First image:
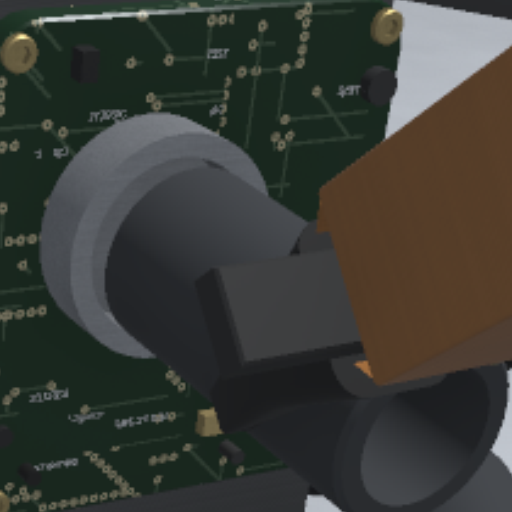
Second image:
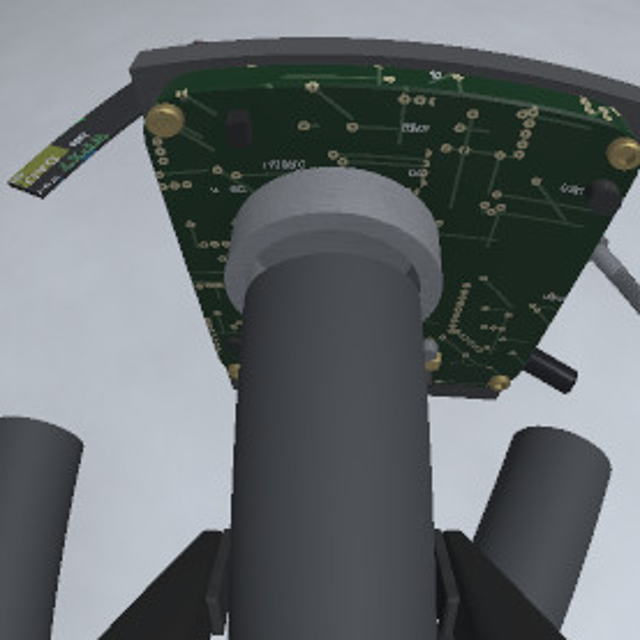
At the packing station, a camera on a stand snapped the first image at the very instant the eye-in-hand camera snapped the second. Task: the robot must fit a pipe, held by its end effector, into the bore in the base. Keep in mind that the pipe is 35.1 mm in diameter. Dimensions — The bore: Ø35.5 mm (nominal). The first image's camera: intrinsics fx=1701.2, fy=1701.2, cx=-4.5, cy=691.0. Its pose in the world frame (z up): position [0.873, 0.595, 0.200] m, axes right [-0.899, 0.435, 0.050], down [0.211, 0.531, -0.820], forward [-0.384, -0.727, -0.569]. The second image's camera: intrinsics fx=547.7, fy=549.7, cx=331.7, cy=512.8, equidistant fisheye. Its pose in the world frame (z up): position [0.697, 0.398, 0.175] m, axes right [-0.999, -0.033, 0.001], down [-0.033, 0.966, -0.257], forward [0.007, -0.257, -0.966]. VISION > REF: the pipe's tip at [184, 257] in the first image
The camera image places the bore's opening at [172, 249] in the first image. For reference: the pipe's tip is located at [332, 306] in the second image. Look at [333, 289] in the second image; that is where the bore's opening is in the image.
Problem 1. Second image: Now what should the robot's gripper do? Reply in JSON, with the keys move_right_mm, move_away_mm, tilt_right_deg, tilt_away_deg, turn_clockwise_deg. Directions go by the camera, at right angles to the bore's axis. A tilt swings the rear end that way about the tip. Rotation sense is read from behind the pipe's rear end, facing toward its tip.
{"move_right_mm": 0.0, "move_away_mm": 0.0, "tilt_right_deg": -2, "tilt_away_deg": -3, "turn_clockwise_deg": 0}
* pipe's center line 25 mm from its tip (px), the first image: [258, 312]
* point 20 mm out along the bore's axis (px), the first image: [227, 286]
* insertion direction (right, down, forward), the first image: [-0.43, -0.53, 0.73]
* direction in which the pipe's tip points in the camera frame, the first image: [-0.46, -0.57, 0.68]
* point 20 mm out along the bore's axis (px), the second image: [328, 373]
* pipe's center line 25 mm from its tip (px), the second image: [332, 422]
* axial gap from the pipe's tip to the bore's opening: 4.4 mm
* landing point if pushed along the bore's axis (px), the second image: [333, 289]
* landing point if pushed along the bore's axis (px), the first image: [172, 249]
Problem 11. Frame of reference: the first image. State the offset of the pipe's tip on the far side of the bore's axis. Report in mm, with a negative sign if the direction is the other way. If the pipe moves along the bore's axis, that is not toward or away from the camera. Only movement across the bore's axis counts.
0.0
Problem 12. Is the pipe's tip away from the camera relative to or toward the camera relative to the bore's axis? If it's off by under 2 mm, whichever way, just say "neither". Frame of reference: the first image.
neither
